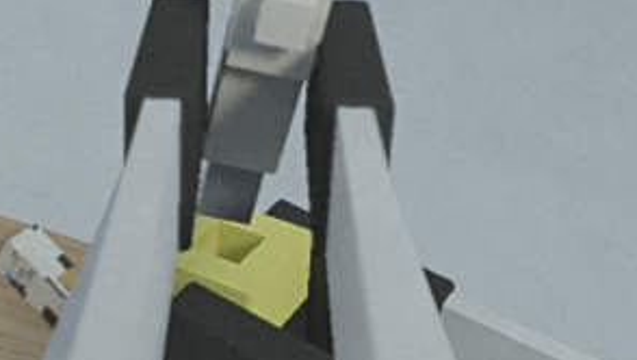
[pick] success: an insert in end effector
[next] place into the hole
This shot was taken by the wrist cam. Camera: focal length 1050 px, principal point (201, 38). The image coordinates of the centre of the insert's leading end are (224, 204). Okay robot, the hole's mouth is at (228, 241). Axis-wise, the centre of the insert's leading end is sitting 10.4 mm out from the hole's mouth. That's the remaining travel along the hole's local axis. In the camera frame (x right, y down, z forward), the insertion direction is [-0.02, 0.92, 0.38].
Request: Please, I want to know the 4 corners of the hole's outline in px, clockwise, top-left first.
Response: (188, 246), (218, 220), (266, 237), (238, 264)
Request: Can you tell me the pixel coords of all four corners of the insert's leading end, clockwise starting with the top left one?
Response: (199, 183), (251, 193), (249, 226), (195, 215)
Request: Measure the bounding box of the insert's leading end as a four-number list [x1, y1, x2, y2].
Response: [195, 183, 251, 226]
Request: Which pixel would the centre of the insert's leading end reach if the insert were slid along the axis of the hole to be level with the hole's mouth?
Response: (222, 271)
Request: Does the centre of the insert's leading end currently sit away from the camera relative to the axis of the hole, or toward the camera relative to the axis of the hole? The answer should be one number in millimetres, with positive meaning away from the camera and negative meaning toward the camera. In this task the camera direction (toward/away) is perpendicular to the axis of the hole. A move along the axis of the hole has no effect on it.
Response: -7
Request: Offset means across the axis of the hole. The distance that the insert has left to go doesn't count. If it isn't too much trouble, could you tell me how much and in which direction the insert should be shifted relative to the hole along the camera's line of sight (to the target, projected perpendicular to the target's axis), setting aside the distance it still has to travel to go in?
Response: 7 mm away from the camera
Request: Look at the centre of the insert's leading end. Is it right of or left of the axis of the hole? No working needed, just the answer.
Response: left
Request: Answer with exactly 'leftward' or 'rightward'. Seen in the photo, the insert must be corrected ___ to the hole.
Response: rightward
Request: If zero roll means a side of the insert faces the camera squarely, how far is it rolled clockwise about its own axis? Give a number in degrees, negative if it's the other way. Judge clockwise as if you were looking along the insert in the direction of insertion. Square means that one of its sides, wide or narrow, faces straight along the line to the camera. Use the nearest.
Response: -6
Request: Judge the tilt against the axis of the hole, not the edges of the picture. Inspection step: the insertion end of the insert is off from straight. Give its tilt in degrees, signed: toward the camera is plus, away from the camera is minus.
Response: -6°
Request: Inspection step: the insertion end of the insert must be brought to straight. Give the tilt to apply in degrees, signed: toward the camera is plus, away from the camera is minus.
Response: 6°
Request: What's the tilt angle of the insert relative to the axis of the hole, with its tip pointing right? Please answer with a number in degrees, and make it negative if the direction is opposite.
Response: -11
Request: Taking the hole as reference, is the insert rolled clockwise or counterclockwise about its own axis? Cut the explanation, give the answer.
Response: counterclockwise
